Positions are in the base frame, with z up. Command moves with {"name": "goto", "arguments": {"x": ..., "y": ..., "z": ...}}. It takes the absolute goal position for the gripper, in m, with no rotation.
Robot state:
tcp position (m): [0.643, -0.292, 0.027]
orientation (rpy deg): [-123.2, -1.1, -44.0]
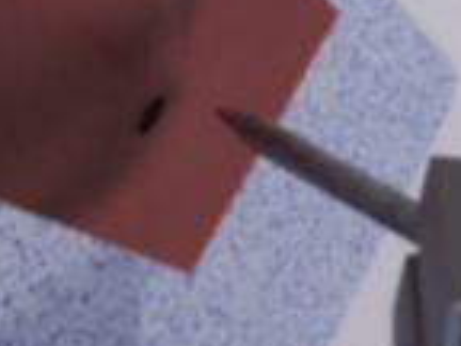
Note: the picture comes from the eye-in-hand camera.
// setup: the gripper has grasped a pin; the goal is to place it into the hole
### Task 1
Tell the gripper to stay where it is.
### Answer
{"name": "goto", "arguments": {"x": 0.643, "y": -0.292, "z": 0.027}}
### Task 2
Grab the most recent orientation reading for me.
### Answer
[-123.2, -1.1, -44.0]
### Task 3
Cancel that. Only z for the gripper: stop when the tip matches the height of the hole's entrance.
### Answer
{"name": "goto", "arguments": {"x": 0.643, "y": -0.292, "z": 0.023}}
